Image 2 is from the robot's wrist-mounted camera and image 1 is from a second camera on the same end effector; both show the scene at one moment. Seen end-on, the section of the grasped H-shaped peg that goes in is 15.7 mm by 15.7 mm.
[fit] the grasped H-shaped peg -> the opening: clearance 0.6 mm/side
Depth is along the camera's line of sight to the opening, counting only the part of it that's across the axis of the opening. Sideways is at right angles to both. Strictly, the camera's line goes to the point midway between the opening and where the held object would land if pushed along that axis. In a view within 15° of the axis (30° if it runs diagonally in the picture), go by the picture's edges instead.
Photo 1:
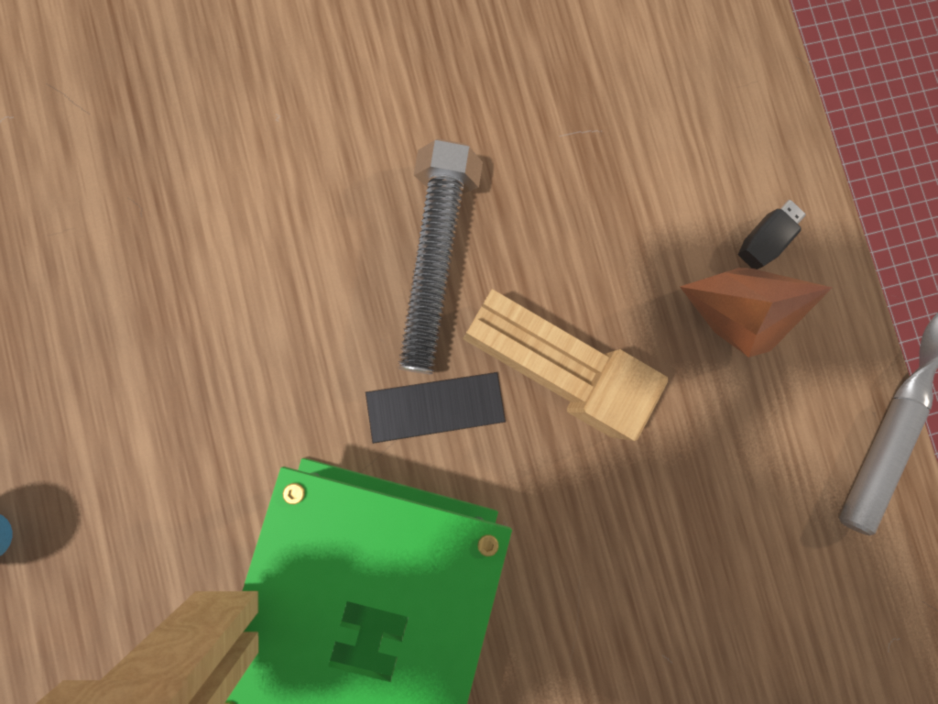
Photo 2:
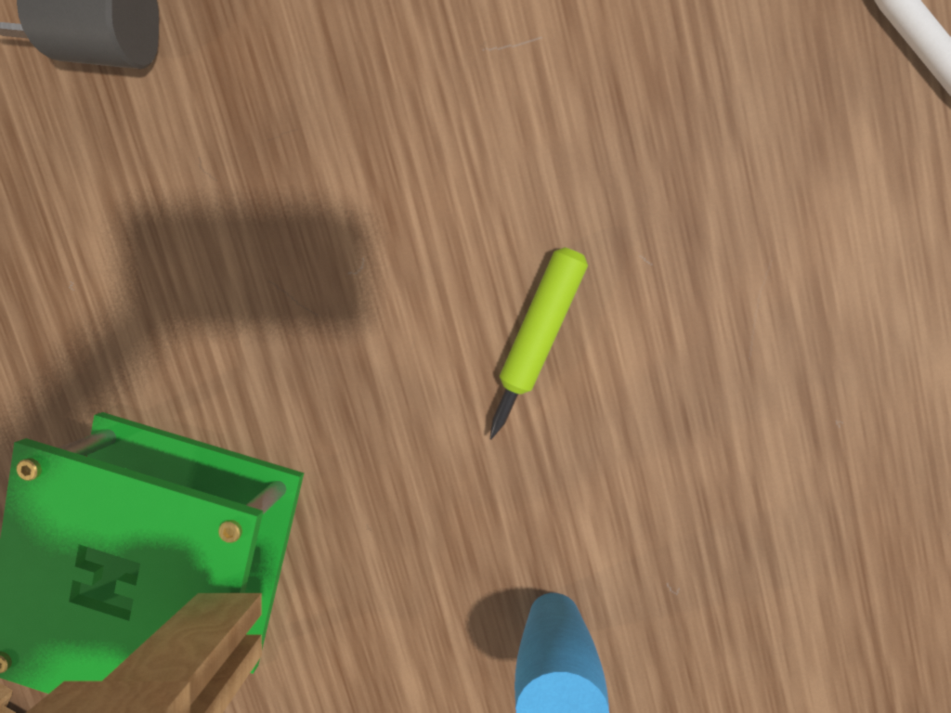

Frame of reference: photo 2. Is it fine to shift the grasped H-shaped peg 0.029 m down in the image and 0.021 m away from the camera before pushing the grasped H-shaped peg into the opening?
Not yet. That move goes the wrong way. Tilt the grasped H-shaped peg's tail end 9° away from the camera, pivoting on its leading end. Twist it 16° clockwise, as seen from its tail end. Move the grasped H-shaped peg 0.029 m up in the image and 0.021 m away from the camera. Then push it straight in.
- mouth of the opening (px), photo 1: [368, 641]
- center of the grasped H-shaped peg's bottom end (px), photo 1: [226, 621]
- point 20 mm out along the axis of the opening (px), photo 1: [361, 676]
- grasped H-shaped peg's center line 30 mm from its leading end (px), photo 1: [164, 696]
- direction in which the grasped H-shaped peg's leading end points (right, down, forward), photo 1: [0.00, -0.03, 1.00]
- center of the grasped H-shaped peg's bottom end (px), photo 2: [230, 624]
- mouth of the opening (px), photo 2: [104, 582]
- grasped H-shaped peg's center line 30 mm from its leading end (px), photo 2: [166, 698]
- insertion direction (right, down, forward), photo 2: [0.09, -0.15, 0.98]
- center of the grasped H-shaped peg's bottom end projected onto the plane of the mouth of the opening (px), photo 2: [237, 615]
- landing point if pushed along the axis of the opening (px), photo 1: [231, 616]
